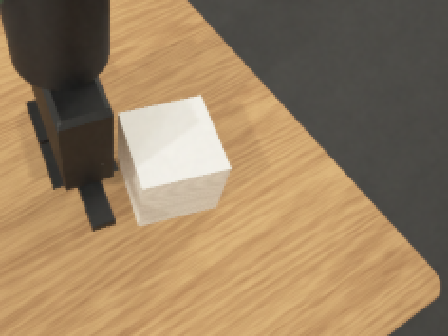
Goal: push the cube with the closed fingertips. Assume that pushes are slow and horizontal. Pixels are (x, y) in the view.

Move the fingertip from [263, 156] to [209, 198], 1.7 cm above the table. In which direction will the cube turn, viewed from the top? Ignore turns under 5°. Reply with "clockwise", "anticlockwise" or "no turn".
clockwise
